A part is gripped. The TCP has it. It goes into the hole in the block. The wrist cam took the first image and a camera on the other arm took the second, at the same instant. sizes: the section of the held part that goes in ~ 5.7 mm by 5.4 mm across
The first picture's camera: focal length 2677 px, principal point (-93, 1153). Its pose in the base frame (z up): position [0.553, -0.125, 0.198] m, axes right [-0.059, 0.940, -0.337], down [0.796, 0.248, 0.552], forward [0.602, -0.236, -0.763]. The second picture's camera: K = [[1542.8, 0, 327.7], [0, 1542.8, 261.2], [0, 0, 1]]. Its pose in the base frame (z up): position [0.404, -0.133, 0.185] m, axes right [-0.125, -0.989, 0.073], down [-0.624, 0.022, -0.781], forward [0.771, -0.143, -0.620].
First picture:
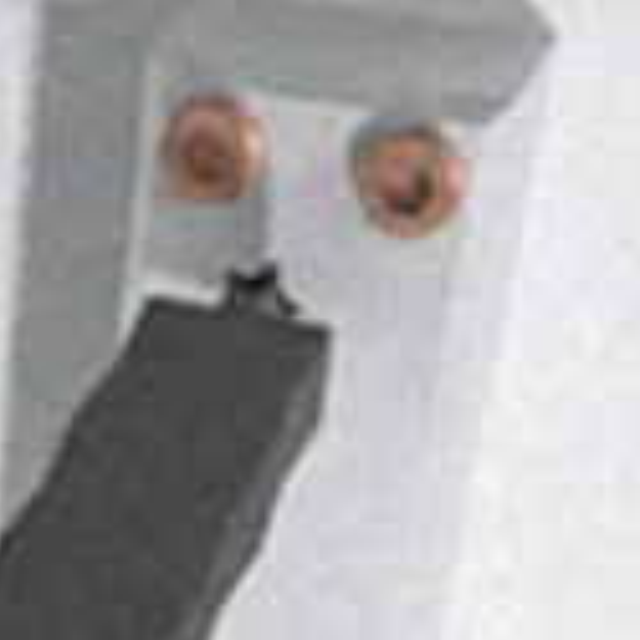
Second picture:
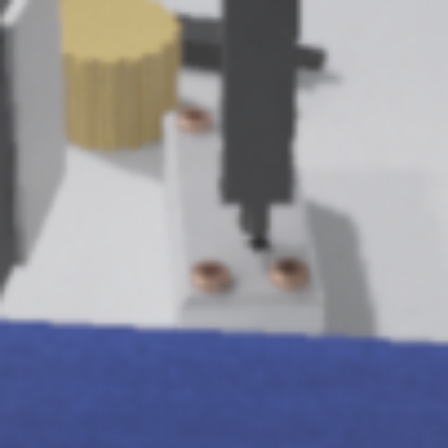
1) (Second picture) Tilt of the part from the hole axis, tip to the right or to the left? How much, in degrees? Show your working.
Tip at (255, 234)
30 mm back along its center line: (258, 74)
If it were straight, that would be at (263, 87)
The difference has a component of 5.1 px to the left
At about 6.17 px/mm, that's 5.1 / 6.17 = 0.8 mm
Its tail end leans asin(0.8 / 30) = 2° that way, so its tip points to the right
Final answer: Right, 2 deg

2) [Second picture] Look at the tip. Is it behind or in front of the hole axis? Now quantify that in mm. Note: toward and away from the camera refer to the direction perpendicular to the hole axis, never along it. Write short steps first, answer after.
The second picture: tip at (255, 234), hole at (259, 243)
The first picture: tip at (261, 311), hole at (257, 302)
Let g be the gap along the axis, d the offset away from the second picture's camera, and s the offset to the right in the second picture
s ≈ -0.8 mm
In the second picture it looks 1.5 mm out along the axis: 0.79 g + 0.61 d = 1.5
In the first picture it looks 0.2 mm out along the axis: 0.37 g + 0.86 d + 0.36 s = 0.2
Solving: g = 2.2 mm, d = -0.4 mm
Final answer: In front, 0.4 mm

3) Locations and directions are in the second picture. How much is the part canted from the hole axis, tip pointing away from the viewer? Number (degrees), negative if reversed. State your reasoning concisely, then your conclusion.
If it were straight, the part would be seen about 52° from end-on
It's seen about 60° from end-on
Its tail end leans 60 - 52 = 8° away from the viewer, so its tip points toward the viewer
Final answer: -8
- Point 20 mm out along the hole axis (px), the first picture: (180, 400)
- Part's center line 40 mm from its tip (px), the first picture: (91, 621)
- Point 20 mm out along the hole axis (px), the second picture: (264, 148)
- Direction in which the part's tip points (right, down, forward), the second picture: [-0.04, 0.86, 0.51]
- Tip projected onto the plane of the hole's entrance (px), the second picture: (254, 244)
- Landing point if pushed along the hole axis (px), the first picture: (269, 301)
